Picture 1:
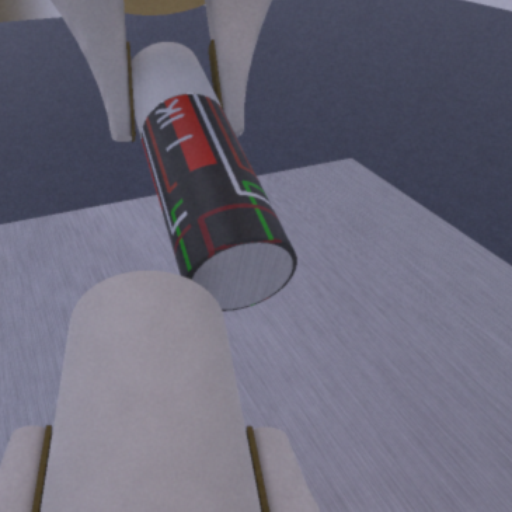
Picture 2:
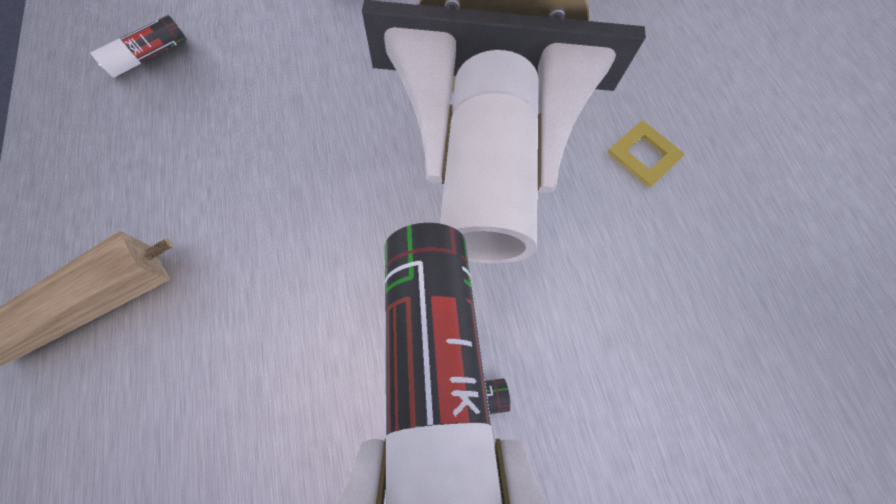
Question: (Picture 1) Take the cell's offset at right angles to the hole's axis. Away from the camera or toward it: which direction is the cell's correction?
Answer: Away from the camera.
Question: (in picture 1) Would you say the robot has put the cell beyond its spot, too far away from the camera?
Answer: No
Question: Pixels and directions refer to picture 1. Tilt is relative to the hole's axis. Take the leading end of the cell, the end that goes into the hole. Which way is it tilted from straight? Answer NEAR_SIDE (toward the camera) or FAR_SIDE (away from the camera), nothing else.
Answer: FAR_SIDE
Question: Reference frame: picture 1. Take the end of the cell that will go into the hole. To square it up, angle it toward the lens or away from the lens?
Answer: Toward the lens
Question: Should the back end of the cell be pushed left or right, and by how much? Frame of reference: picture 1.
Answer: Right, 8°
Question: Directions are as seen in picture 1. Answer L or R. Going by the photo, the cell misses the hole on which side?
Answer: R
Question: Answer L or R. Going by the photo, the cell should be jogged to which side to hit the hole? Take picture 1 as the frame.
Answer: L
